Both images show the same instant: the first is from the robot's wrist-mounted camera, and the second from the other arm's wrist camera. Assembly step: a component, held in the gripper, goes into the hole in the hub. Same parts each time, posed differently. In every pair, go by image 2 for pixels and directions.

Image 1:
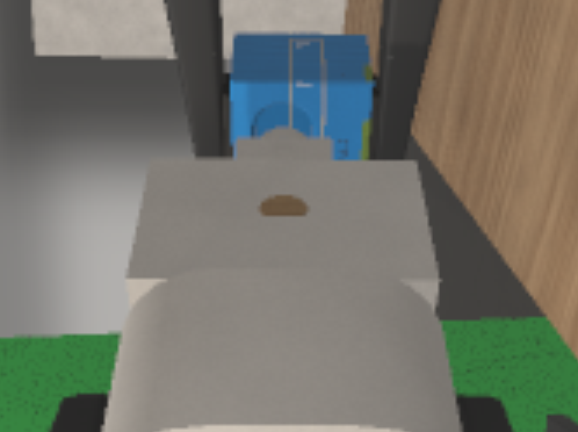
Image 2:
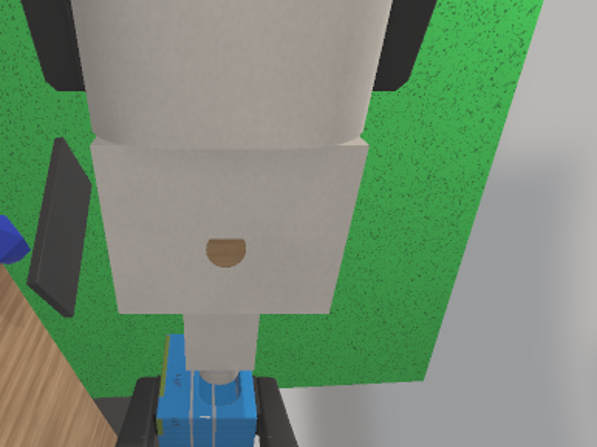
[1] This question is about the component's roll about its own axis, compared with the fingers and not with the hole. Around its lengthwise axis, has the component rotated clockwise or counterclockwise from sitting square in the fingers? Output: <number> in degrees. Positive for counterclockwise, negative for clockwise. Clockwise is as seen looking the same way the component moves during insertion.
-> 0

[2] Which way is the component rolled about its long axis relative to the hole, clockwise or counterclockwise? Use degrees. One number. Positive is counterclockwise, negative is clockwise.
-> 0

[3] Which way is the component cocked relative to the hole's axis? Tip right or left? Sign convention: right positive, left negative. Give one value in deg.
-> 0

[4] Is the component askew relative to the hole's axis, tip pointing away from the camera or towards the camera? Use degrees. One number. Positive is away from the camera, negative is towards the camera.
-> 0

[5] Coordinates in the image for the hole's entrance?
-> [218, 378]

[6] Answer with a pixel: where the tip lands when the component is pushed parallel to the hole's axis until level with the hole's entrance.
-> [218, 378]

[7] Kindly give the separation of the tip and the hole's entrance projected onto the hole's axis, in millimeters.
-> 7.8

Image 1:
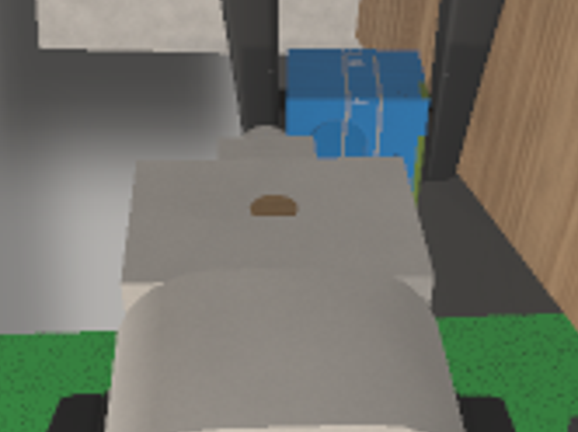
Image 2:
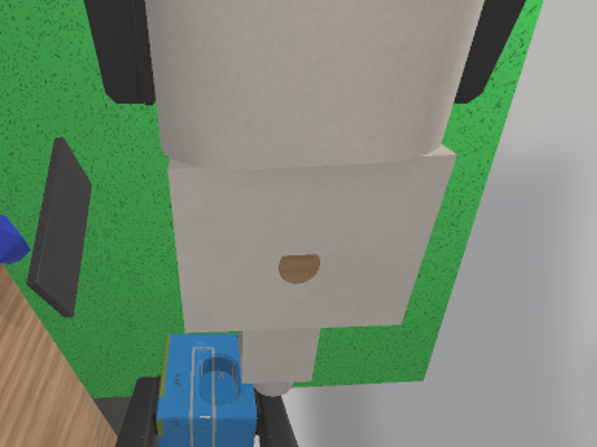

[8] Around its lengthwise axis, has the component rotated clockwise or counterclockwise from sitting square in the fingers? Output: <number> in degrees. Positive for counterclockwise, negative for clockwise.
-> 0

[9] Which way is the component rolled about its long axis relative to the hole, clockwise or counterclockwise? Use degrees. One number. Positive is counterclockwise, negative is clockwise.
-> 0

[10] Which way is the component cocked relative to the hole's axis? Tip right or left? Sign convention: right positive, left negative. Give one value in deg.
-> 3

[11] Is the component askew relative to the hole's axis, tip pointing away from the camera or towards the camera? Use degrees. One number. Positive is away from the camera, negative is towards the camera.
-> 1

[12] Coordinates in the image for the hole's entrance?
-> [218, 378]

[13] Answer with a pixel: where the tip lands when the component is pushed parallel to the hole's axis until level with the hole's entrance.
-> [268, 385]

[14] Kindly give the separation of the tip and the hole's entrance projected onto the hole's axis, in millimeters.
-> 6.6

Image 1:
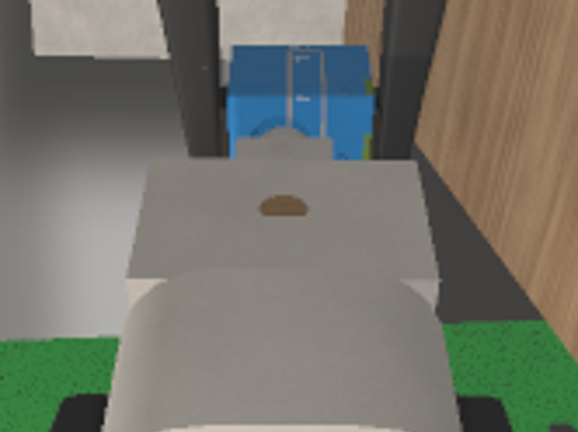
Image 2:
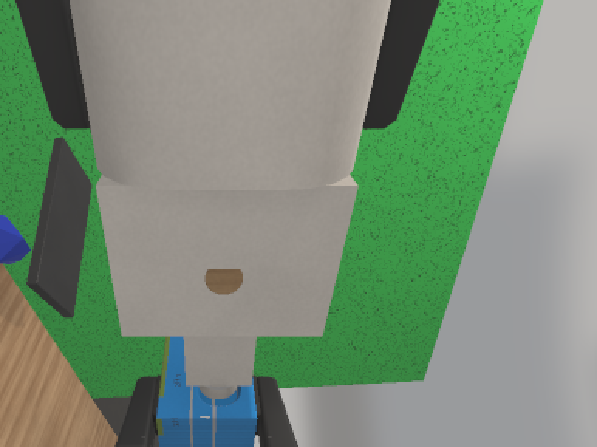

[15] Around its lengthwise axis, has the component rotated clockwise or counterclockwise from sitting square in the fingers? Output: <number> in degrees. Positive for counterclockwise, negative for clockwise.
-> 0

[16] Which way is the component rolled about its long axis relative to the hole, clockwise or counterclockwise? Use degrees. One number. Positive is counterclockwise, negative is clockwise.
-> 0

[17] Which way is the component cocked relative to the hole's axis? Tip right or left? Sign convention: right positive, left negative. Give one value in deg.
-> 0

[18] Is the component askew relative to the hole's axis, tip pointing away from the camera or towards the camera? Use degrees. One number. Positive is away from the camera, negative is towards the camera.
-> 0

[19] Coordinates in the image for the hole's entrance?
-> [218, 378]

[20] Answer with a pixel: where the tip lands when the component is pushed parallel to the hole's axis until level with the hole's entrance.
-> [217, 378]

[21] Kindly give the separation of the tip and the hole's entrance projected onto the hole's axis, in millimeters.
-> 1.4

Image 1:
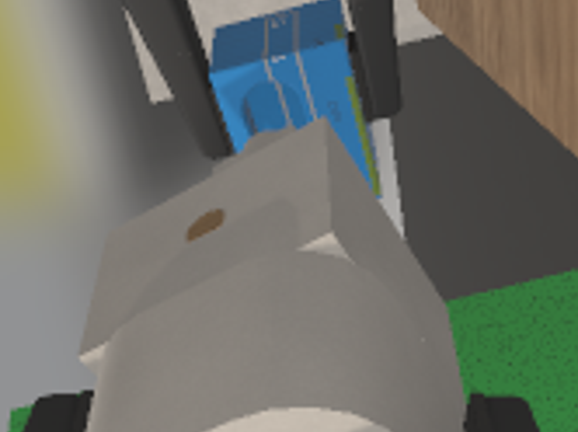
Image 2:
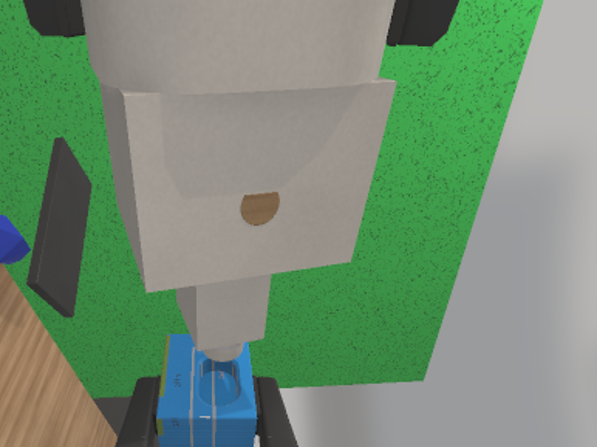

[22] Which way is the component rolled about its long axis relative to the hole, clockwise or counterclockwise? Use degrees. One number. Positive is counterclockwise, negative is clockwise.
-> 16

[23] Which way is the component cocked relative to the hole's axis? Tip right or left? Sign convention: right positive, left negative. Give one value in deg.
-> 0

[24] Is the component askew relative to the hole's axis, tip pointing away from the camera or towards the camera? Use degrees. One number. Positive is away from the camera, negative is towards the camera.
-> 0

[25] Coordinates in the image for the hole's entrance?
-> [218, 378]

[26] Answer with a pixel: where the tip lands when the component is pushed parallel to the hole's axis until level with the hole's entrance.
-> [216, 374]

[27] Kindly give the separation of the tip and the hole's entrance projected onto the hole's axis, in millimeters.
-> 15.5

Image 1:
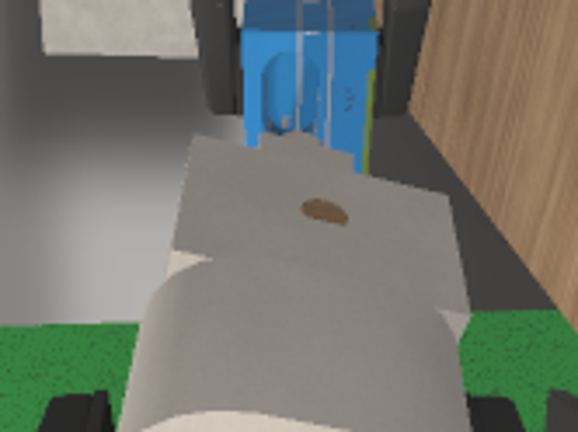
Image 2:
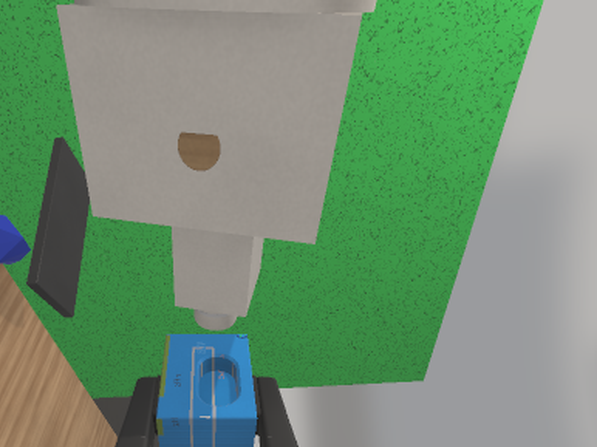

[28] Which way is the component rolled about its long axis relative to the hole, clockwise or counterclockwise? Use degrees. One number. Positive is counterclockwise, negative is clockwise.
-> -14

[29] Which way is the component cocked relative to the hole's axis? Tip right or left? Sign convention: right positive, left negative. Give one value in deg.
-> -1

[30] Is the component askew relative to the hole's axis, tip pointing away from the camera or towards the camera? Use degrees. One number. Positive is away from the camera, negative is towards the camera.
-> 0

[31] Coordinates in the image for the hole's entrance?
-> [218, 378]

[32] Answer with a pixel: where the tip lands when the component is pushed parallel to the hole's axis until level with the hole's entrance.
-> [217, 368]

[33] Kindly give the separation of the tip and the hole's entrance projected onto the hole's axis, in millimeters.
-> 25.0
